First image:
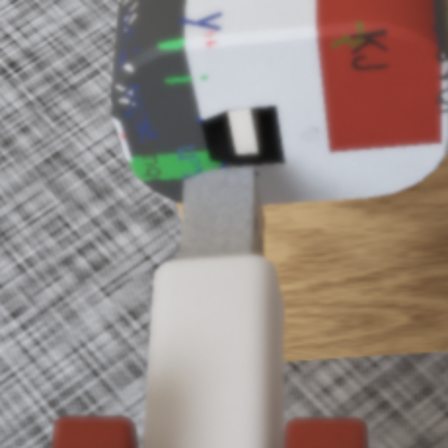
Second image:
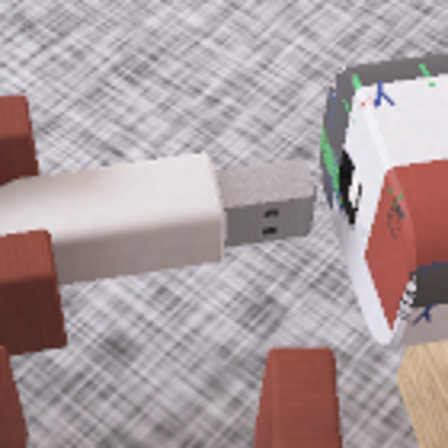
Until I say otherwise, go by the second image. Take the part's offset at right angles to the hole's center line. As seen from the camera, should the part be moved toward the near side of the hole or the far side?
near

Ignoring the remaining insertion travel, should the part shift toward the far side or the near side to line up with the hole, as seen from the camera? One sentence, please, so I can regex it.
It should shift toward the near side.

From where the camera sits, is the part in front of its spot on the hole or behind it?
behind
